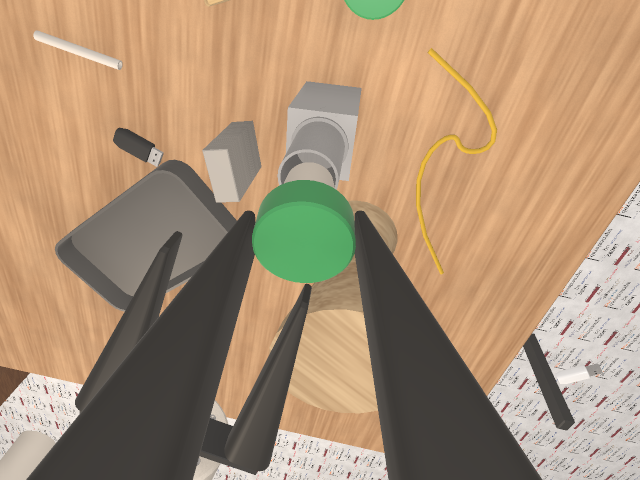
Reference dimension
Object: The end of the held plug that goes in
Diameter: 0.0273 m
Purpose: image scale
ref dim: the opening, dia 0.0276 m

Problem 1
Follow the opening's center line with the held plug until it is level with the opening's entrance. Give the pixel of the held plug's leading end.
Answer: (313, 172)
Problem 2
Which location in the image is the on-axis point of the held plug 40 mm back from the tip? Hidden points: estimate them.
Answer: (304, 236)
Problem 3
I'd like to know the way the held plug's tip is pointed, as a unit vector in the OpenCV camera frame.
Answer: [0.03, -0.61, 0.79]
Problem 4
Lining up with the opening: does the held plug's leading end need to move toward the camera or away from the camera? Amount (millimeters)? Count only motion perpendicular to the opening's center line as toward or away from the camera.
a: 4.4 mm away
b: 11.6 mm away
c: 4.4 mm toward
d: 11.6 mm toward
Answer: a
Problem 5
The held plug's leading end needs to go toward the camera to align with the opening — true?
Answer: No
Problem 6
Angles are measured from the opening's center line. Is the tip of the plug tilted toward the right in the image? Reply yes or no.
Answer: no
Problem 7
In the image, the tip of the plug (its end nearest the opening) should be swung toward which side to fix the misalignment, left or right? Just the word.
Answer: right
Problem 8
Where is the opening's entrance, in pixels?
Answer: (307, 179)
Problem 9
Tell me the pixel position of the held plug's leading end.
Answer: (309, 183)
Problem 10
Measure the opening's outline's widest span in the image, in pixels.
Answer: 56 px
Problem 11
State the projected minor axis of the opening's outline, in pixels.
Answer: 51 px
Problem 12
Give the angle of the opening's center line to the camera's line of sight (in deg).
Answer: 25°
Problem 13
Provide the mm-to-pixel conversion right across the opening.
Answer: 2.0
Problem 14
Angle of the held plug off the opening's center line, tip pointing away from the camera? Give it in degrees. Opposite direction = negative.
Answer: -3
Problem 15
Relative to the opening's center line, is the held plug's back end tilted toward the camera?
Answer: No
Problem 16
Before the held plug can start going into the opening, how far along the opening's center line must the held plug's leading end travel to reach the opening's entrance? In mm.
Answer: 13.3 mm
